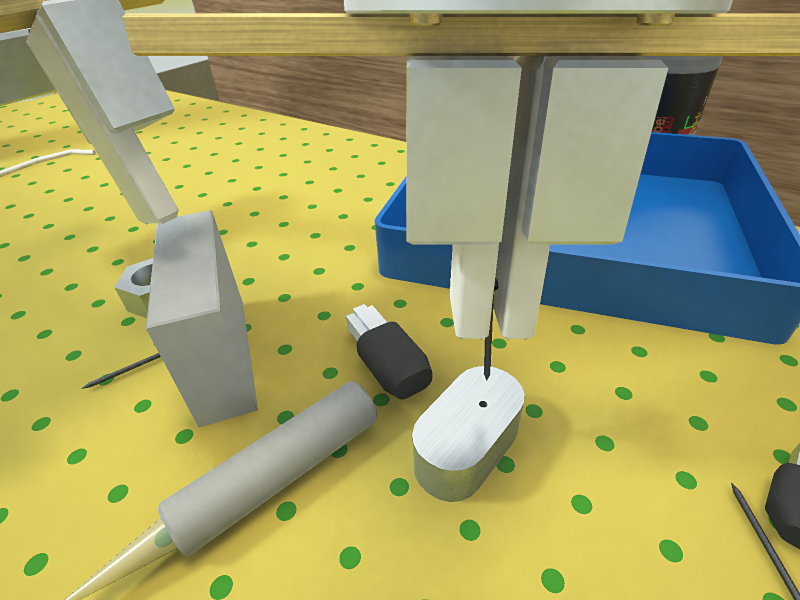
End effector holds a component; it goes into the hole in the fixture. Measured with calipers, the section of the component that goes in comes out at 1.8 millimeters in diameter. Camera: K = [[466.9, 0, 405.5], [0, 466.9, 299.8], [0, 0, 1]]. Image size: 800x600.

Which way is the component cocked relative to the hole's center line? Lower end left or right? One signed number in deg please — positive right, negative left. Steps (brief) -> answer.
Lower end at (486, 380)
10 mm back along its center line: (487, 355)
If it were straight, that would be at (489, 355)
The difference has a component of 2.0 px left
At about 3.83 px/mm, that's 2.0 / 3.83 = 0.5 mm
Its top leans asin(0.5 / 10) = 3° that way, so its lower end points right
Answer: 3

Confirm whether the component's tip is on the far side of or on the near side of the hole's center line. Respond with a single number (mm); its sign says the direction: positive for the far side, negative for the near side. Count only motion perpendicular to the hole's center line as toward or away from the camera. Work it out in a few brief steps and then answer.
Lower end at (486, 380), hole at (483, 404)
Gap along the axis ≈ 11.0 mm
Pushed straight in, it lands at (483, 405)
Its miss has a component of 0.7 px to the near side
Scale that way ≈ 2.72 px/mm
Offset = 0.7 / 2.72 = 0.3 mm
Answer: -0.3

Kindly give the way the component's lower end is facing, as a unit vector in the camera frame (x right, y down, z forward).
[0.09, 0.76, 0.64]

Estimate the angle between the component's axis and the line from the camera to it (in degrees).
40°

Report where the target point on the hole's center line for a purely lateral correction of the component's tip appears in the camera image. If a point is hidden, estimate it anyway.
(486, 379)

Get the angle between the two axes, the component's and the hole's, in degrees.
3°

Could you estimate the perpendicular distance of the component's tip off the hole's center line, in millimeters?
0.3 mm
